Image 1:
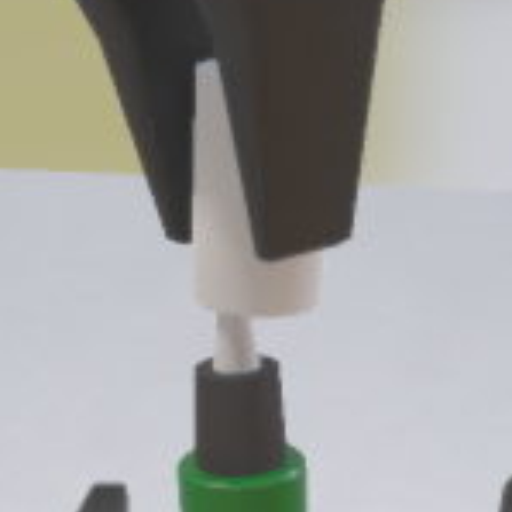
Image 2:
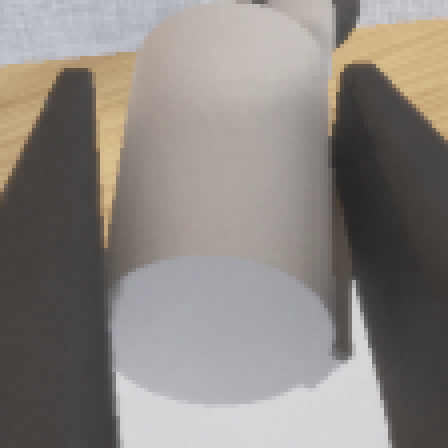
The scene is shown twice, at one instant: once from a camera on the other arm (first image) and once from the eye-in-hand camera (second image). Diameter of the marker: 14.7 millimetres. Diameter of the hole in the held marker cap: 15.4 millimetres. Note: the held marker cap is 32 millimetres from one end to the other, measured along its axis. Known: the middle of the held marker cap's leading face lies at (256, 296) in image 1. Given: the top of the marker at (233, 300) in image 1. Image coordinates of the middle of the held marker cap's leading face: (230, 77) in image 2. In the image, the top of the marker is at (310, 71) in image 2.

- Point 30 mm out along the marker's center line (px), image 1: (222, 92)
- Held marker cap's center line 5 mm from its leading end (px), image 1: (257, 263)
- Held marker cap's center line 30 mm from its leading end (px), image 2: (214, 320)
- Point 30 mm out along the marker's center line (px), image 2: (352, 297)
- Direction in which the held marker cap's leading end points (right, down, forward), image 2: [0.14, -0.63, 0.76]
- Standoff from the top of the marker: 2 mm
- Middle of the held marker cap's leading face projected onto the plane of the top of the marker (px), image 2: (229, 63)
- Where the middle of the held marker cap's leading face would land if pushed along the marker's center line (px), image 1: (256, 312)

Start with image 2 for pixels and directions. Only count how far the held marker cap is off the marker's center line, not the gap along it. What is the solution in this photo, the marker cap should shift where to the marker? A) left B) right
B

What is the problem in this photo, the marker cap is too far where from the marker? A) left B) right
A

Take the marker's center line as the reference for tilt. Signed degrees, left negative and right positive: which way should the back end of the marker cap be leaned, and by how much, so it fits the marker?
+6°

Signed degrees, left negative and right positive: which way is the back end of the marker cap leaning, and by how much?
-6°

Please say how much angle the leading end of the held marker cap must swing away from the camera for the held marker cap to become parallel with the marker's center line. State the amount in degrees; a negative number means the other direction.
+1

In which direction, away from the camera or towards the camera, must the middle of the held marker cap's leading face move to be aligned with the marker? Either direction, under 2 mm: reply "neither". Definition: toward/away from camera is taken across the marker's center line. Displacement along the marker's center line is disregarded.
Away

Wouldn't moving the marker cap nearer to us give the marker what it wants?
No

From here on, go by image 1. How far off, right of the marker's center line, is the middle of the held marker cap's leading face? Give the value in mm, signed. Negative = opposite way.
+3

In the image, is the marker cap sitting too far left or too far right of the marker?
Right
